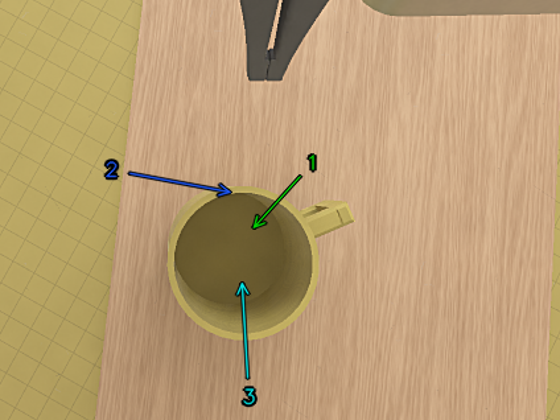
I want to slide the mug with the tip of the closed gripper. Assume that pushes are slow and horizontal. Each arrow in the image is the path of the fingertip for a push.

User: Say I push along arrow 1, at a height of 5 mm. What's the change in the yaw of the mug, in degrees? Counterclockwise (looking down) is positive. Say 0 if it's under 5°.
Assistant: 0
